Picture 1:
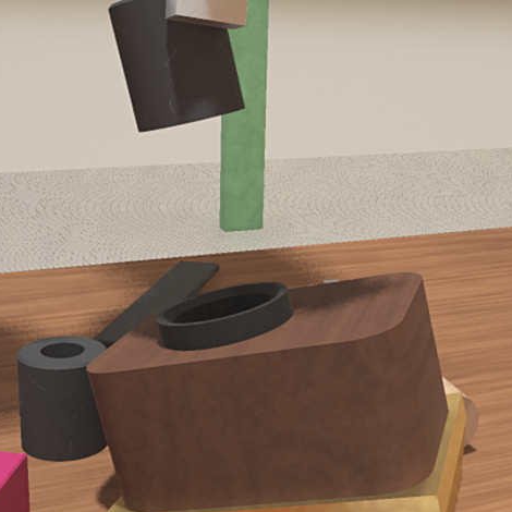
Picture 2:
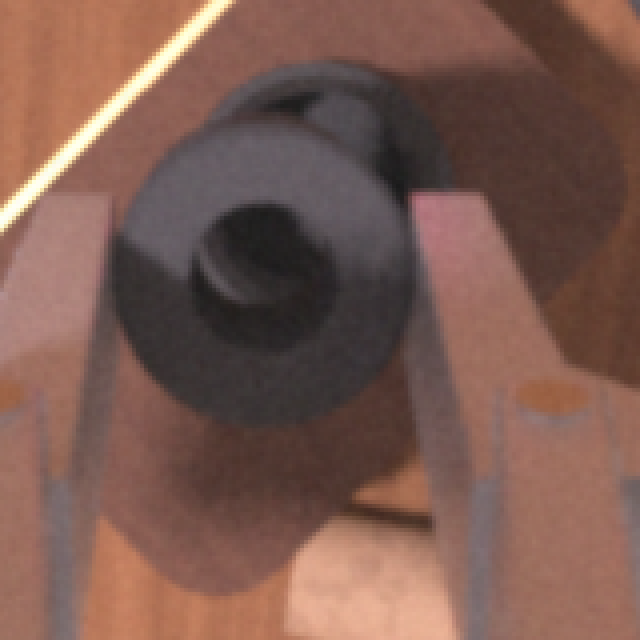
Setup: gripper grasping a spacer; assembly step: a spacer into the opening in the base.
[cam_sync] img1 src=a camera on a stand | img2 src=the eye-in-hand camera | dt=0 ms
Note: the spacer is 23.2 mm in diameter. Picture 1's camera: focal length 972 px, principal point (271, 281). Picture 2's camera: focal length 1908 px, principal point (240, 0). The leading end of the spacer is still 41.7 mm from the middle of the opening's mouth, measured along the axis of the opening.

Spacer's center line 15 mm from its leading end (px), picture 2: (261, 260)
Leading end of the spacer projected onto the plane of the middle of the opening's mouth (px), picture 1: (237, 305)
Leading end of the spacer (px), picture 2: (260, 240)
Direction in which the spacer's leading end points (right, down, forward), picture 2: [0.00, 0.02, 1.00]
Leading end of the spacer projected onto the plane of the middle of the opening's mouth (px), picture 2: (253, 203)

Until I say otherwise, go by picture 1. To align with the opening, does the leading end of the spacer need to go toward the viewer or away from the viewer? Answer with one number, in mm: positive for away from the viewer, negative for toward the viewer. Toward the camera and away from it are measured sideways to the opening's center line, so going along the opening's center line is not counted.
+6.5

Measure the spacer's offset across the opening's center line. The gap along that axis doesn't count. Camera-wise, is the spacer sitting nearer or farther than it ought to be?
nearer
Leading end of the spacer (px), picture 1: (191, 120)
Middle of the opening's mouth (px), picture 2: (318, 199)
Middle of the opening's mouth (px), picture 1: (221, 302)

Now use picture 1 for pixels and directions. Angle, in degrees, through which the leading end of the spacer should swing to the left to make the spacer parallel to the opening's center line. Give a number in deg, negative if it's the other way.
-0.4

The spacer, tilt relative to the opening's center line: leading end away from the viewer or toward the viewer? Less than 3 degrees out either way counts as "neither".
neither
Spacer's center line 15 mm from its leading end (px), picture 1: (175, 49)
